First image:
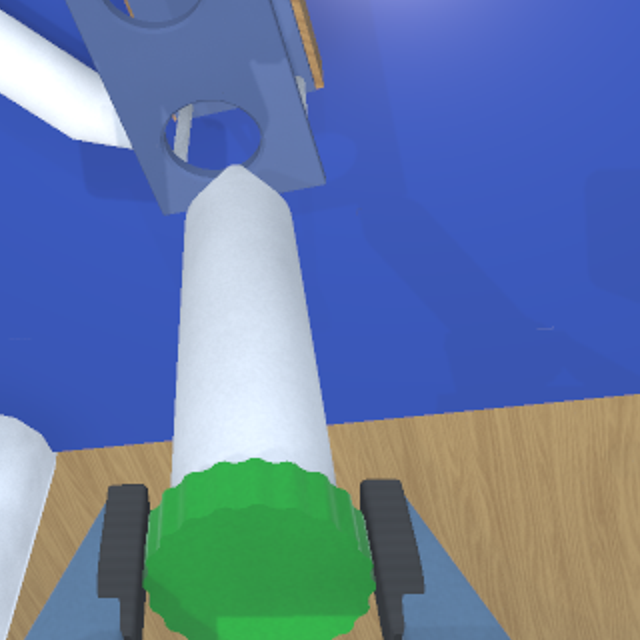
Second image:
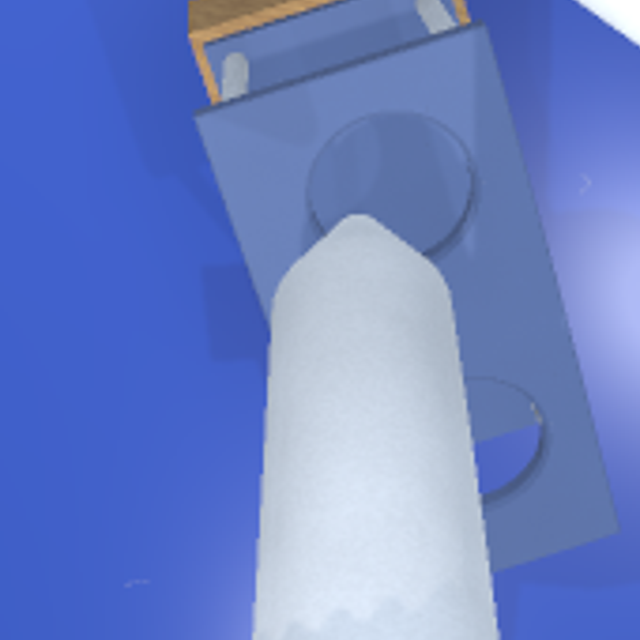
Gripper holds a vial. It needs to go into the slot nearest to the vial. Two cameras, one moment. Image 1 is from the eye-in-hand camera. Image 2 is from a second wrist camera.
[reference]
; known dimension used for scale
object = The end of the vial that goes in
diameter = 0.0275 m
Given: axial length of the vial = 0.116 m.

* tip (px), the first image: [235, 174]
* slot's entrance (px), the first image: [212, 142]
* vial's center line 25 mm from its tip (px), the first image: [238, 225]
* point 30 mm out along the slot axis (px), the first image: [206, 211]
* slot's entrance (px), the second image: [393, 194]
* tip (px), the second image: [358, 231]
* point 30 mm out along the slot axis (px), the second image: [412, 259]
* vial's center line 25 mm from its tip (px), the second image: [362, 315]
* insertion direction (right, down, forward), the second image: [-0.01, -0.23, 0.97]
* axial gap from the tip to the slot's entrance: 15.4 mm
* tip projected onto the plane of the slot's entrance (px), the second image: [351, 199]
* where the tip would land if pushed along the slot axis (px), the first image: [237, 141]

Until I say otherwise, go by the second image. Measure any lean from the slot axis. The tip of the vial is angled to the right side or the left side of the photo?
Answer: It is angled to the right side.

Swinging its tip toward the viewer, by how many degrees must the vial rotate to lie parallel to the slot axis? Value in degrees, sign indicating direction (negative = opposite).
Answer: -8

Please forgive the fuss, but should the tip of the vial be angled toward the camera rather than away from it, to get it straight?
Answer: No

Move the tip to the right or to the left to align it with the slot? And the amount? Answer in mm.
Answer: right, 7.5 mm
